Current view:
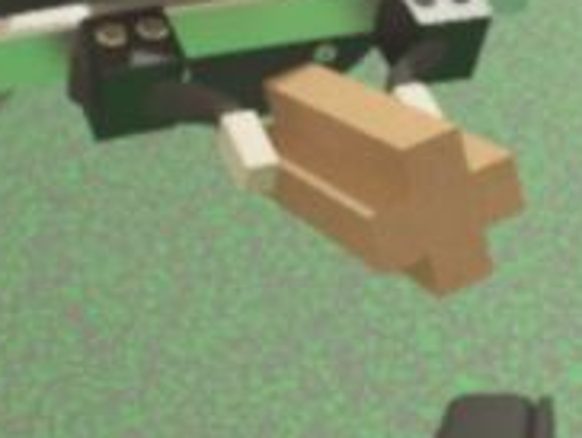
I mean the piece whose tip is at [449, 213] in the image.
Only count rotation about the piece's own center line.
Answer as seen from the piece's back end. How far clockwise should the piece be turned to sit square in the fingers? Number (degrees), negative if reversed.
-13
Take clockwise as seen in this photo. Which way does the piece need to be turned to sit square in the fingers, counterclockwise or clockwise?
Clockwise
